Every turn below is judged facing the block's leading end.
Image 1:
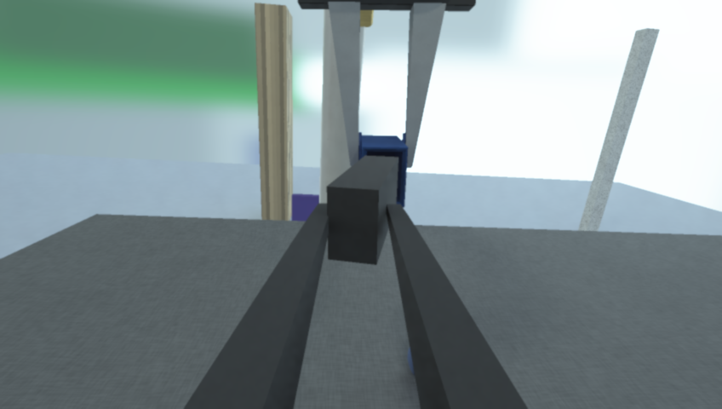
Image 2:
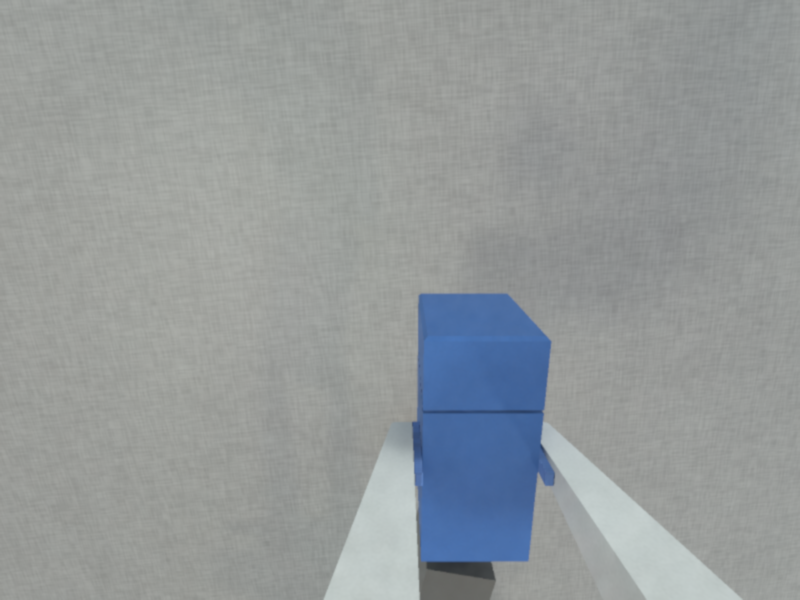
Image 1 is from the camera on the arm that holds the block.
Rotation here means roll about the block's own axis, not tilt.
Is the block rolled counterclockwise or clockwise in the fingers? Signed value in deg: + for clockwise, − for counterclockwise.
0
